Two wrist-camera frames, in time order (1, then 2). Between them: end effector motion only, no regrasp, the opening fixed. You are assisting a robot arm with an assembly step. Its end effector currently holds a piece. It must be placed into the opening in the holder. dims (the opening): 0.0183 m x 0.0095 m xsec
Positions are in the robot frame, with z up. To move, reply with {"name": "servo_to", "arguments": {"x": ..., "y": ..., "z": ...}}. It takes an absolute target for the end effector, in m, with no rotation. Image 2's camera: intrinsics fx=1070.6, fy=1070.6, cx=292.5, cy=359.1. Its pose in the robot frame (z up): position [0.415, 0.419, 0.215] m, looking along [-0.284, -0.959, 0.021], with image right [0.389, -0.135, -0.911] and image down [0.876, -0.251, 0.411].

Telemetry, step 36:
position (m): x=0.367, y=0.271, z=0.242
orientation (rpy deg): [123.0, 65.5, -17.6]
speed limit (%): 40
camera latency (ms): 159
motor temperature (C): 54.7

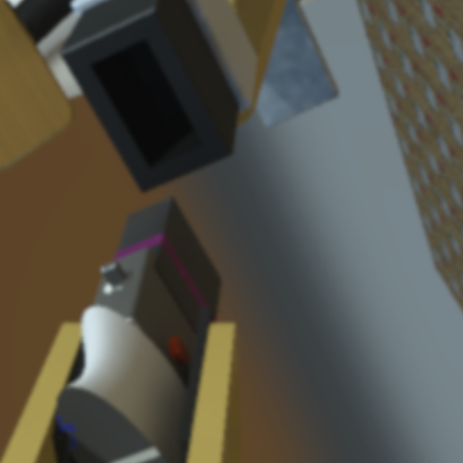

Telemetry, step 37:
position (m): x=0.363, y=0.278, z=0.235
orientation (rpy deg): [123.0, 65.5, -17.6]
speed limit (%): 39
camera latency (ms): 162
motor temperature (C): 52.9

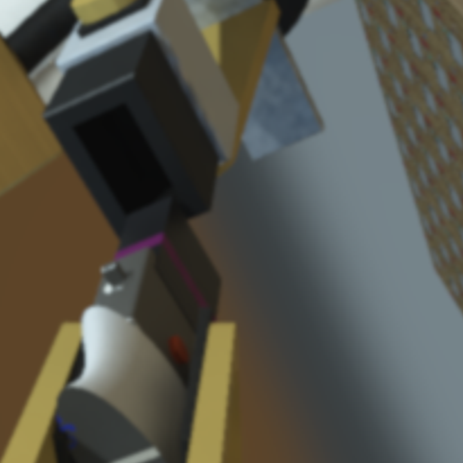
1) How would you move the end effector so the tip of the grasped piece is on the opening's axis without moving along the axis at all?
{"name": "servo_to", "arguments": {"x": 0.352, "y": 0.289, "z": 0.236}}
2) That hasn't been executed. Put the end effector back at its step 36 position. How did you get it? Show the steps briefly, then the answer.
Now at x=0.363, y=0.278, z=0.235
Move by x=0.004, y=-0.007, z=0.007
x: 0.363 + 0.004 = 0.367
y: 0.278 - 0.007 = 0.271
z: 0.235 + 0.007 = 0.242
Final answer: {"name": "servo_to", "arguments": {"x": 0.367, "y": 0.271, "z": 0.242}}
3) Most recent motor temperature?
52.9 C
